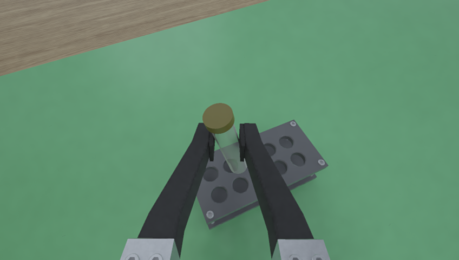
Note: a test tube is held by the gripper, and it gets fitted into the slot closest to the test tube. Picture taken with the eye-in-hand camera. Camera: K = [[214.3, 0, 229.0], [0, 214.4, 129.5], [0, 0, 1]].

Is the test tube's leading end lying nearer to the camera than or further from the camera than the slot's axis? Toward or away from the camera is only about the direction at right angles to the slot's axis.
Further
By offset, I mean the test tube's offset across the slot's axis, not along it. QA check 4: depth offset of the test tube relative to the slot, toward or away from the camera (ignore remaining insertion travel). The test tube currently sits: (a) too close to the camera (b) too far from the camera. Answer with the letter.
b
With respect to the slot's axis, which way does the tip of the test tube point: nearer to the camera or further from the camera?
Further
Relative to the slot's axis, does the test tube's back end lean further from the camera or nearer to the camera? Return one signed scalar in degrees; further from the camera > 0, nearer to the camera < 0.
-3
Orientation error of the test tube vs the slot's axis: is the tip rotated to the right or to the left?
Right
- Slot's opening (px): [240, 184]
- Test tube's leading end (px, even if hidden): [238, 165]
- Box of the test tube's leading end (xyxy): [231, 158, 246, 173]
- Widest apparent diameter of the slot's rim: 16 px
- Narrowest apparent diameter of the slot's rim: 15 px
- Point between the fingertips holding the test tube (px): [227, 131]
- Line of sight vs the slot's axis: 19°
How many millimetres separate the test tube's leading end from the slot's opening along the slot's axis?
Can't tell exactly from this far: roughly 23 to 46 mm. A closer look would settle it.
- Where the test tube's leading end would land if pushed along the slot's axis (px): [236, 179]
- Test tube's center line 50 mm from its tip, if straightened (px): [242, 135]
